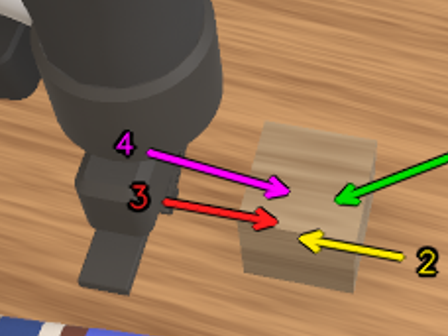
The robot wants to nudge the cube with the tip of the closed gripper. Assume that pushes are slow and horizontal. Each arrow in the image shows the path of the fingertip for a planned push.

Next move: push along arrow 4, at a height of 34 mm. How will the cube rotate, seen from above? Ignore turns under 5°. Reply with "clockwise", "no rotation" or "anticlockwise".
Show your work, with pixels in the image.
The push goes from (150, 152) to (285, 191).
In the image, it goes mostly right.
The center of mass is at (309, 207). Projected to the push's height, it's at (309, 195).
The push's line passes through the center of mass.
Pushing right, through the center of mass, slides it with almost no turn.
Answer: no rotation
